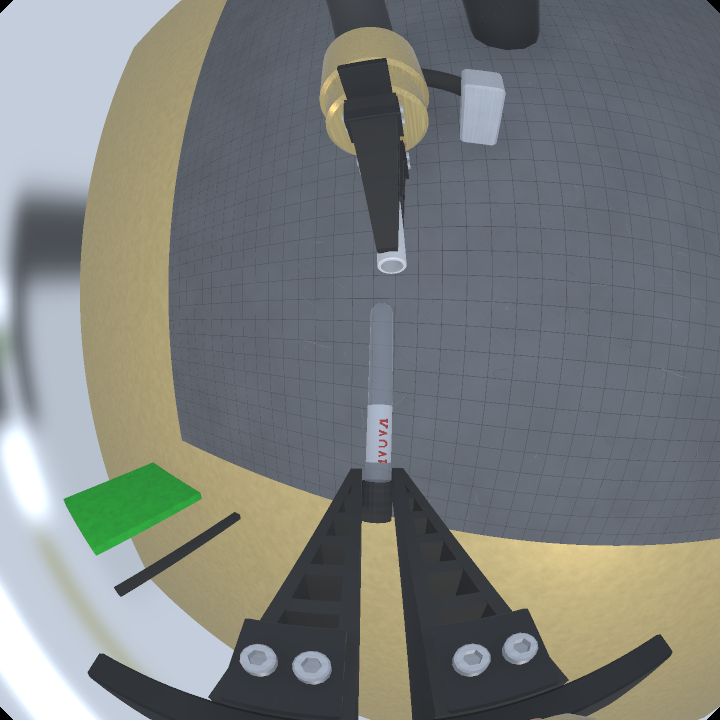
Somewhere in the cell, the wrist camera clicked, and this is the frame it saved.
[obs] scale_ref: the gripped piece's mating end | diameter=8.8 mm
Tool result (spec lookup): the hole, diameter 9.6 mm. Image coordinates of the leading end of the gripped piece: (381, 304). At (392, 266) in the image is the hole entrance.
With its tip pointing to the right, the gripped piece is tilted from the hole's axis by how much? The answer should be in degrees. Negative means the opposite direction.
2.4

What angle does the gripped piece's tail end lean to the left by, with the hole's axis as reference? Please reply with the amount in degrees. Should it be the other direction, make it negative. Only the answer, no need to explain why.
2.4
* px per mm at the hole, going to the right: 2.3
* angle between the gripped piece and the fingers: 62.7°
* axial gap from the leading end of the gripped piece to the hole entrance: 18.7 mm
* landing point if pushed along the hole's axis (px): (380, 265)
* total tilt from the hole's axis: 2.4°
